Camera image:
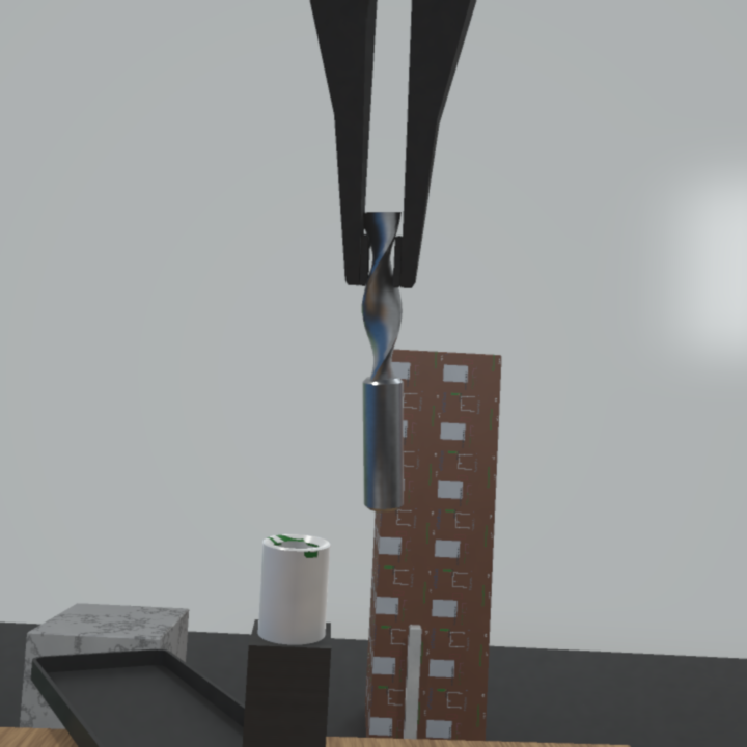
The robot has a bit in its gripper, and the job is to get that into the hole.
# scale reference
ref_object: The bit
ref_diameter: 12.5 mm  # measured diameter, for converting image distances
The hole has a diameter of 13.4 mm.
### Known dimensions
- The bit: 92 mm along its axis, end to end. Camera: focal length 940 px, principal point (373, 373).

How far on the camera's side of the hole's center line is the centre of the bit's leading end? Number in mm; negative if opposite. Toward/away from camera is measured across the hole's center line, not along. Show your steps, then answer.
Leading end at (383, 507), hole at (296, 541)
Gap along the axis ≈ 4.2 mm
Pushed straight in, it lands at (382, 520)
Its miss has a component of 25.2 px away from the camera
Scale that way ≈ 0.73 px/mm
Offset = 25.2 / 0.73 = 34.5 mm
Answer: -34.5
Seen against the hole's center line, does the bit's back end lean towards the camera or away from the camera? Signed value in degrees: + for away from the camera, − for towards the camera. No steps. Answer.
-4
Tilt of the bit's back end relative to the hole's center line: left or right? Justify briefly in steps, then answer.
Leading end at (383, 507)
50 mm back along its center line: (382, 349)
If it were straight, that would be at (393, 348)
The difference has a component of 11.4 px left
At about 3.23 px/mm, that's 11.4 / 3.23 = 3.5 mm
Its back end leans asin(3.5 / 50) = 4° that way, so its leading end points right
Answer: left
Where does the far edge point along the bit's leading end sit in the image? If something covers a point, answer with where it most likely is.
(383, 503)
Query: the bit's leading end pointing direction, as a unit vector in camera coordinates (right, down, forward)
[0.01, 0.99, 0.13]
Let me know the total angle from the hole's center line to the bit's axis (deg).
6
